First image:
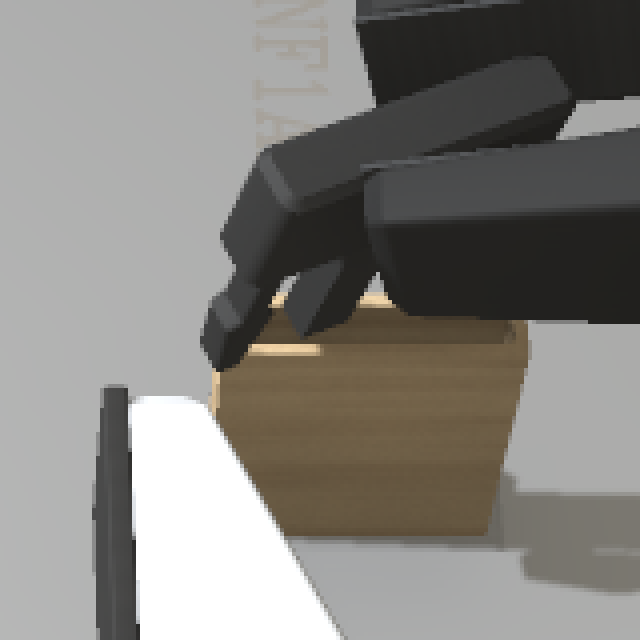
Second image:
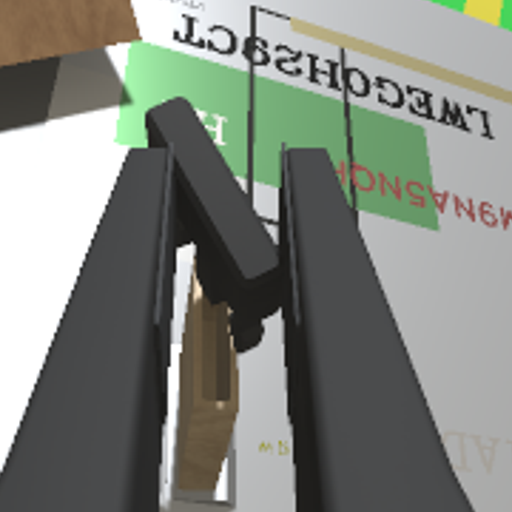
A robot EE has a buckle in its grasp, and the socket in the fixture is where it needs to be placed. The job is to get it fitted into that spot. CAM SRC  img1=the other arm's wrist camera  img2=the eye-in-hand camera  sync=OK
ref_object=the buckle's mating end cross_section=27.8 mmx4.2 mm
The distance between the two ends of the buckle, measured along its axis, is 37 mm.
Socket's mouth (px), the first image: [373, 324]
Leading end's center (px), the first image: [313, 315]
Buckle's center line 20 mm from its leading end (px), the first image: [369, 218]
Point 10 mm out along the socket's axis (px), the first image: [382, 267]
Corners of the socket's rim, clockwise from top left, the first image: [232, 305], [512, 304], [516, 343], [234, 344]
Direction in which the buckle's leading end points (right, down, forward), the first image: [-0.15, 0.43, 0.89]
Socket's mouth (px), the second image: [215, 326]
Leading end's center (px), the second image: [215, 289]
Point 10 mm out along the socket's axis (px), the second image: [222, 294]
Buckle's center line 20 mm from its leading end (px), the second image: [213, 238]
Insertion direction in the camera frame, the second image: [-0.11, 0.65, 0.75]
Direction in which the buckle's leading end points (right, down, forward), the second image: [0.00, 0.50, 0.87]
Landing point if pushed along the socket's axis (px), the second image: [214, 295]
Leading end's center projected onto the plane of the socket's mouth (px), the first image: [311, 326]
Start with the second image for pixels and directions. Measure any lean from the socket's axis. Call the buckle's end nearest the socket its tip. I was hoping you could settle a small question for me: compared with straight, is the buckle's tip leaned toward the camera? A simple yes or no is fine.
No
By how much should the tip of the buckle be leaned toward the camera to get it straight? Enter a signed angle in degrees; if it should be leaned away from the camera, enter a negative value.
12°
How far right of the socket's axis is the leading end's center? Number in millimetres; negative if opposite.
-1.2
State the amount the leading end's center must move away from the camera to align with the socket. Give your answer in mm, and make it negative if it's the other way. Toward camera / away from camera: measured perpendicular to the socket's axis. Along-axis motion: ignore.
-6.1
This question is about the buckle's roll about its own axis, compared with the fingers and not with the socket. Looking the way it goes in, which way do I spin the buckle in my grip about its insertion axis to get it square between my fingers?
Clockwise
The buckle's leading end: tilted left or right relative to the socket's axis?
Right
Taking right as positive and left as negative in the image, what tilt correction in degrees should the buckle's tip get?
-5°
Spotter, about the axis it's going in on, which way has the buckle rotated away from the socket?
Counterclockwise
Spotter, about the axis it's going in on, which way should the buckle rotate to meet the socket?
Clockwise
